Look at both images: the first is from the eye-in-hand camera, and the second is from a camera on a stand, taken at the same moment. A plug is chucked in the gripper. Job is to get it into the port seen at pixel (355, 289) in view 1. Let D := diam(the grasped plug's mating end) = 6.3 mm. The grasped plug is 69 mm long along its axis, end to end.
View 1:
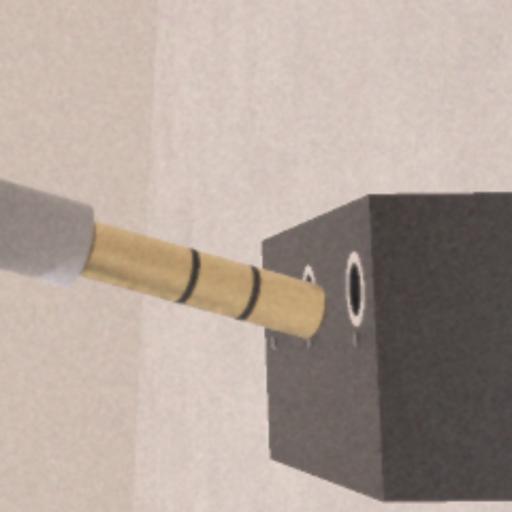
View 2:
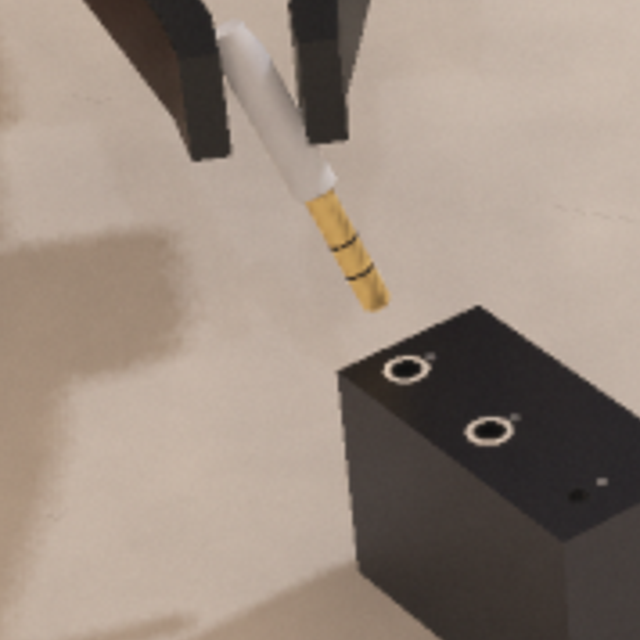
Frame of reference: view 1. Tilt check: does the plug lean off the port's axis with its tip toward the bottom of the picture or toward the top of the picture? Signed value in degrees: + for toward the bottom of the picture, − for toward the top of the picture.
15.2
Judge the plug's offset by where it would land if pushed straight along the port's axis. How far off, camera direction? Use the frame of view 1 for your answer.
13.4 mm too close to the camera.
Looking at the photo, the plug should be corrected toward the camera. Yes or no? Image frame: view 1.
No
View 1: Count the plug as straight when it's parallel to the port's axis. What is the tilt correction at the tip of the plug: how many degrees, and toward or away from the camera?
15.1° toward the camera
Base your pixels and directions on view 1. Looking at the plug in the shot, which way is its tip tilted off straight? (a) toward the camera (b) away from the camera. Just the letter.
b
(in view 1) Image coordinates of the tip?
(318, 313)
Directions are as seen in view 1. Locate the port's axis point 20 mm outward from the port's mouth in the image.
(193, 291)
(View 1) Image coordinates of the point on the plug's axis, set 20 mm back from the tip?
(159, 268)
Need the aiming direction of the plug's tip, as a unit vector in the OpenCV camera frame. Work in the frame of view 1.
[0.94, 0.28, 0.21]
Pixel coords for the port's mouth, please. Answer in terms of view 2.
(406, 369)
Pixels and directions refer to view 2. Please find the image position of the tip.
(378, 305)
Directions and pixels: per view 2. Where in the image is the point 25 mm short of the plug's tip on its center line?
(325, 208)
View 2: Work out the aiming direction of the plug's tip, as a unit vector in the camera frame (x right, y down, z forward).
[0.39, 0.79, 0.48]
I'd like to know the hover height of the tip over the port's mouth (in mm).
7.5
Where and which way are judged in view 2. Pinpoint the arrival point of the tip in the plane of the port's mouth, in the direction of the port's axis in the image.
(381, 335)
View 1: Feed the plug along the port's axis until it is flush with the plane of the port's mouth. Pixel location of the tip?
(383, 312)
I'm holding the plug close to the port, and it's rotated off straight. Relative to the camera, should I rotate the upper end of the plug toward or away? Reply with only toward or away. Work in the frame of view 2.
toward
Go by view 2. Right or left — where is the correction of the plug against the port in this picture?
Right
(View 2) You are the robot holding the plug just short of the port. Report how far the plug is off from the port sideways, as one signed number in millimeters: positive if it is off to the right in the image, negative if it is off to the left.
-4.4 mm
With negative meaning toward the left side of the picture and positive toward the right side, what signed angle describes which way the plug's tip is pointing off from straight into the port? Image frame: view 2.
+20.7°
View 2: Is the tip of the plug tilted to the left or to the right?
The tip is tilted to the right.
